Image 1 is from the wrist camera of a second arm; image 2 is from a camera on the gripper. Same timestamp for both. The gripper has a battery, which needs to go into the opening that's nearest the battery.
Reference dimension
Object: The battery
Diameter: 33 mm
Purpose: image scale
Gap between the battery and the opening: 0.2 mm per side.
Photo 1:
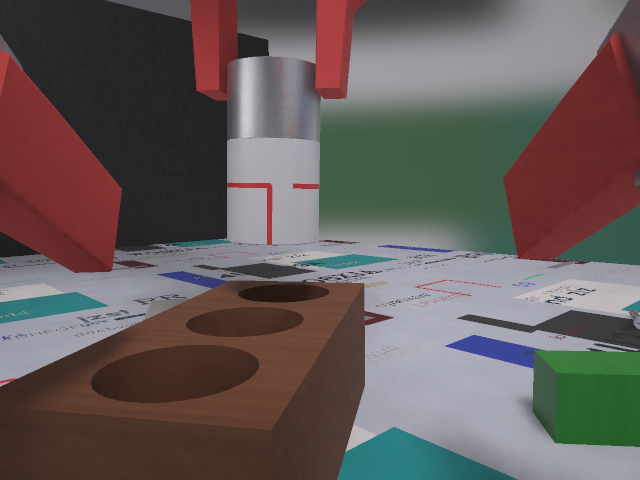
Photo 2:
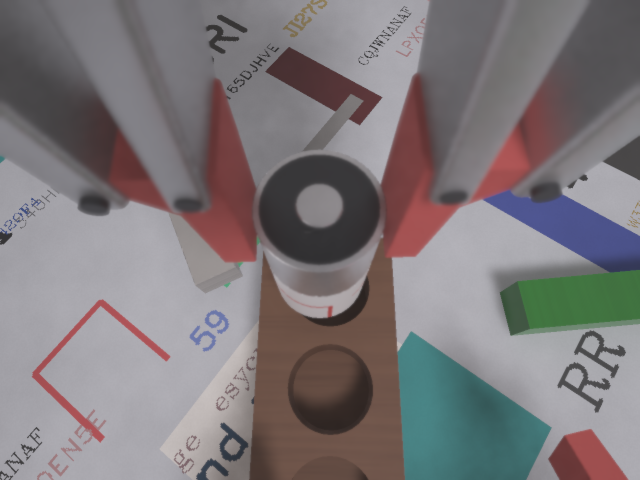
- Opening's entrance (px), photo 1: (284, 292)
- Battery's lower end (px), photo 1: (273, 240)
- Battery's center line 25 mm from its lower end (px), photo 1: (273, 171)
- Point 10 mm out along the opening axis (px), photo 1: (283, 265)
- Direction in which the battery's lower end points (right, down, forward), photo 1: [-0.02, 0.99, 0.11]
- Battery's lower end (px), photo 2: (320, 275)
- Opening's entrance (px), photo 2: (330, 287)
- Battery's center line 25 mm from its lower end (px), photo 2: (319, 254)
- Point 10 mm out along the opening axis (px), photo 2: (329, 280)
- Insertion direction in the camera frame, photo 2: [0.04, 0.36, 0.93]
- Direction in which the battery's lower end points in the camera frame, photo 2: [0.00, 0.35, 0.94]
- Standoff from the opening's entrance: 19 mm
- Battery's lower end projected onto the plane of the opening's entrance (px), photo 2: (321, 287)
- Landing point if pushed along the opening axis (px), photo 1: (274, 292)
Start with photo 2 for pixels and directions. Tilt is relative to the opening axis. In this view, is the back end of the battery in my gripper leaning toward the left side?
No
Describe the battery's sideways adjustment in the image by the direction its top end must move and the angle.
Left, 2°
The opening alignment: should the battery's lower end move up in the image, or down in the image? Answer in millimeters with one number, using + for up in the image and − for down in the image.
0
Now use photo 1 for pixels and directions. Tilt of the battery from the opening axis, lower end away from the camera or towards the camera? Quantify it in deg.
1 degree away
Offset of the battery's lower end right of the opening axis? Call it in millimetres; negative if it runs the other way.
-4
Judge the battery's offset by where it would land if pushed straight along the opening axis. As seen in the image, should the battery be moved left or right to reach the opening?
Right
